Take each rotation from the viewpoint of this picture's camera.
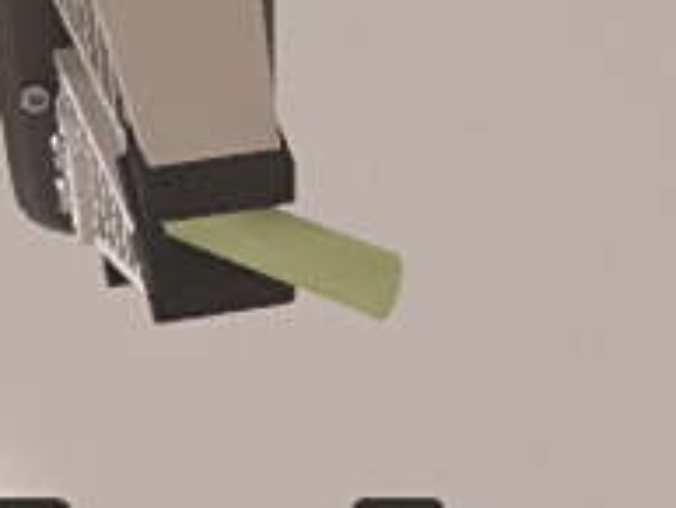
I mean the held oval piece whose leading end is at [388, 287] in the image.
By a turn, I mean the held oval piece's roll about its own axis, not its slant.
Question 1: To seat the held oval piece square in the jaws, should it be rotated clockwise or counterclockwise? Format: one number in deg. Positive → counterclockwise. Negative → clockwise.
-8
